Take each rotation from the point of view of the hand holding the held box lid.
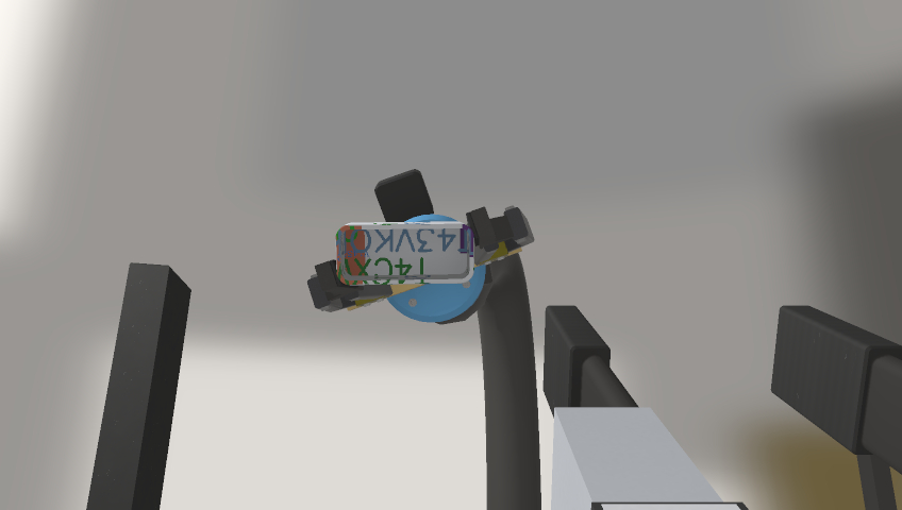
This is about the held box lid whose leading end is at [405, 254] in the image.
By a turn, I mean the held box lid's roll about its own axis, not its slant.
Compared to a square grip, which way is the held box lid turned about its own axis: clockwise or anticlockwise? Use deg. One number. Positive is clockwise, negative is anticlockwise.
-19

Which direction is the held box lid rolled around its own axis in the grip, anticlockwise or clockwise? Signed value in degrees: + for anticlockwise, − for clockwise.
19
